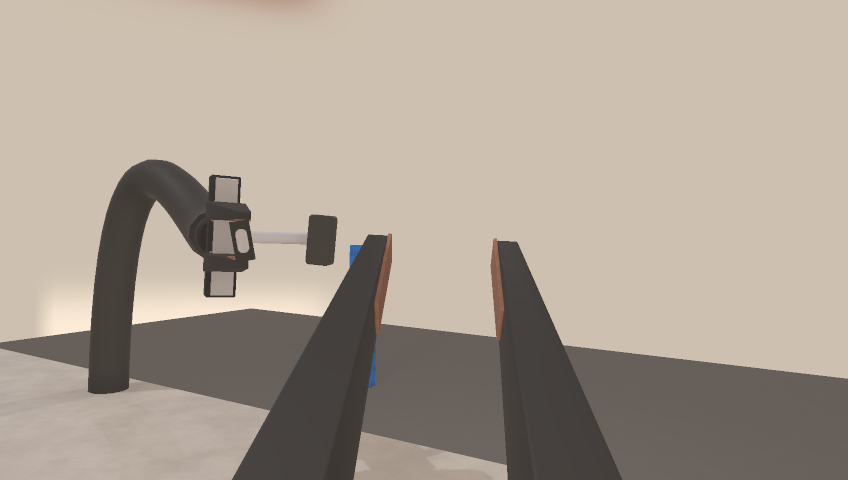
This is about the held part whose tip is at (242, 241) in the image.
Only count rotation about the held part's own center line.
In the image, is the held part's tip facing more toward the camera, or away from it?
Toward
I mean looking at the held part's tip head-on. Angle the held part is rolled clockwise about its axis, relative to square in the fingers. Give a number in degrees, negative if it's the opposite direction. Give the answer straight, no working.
-12.3
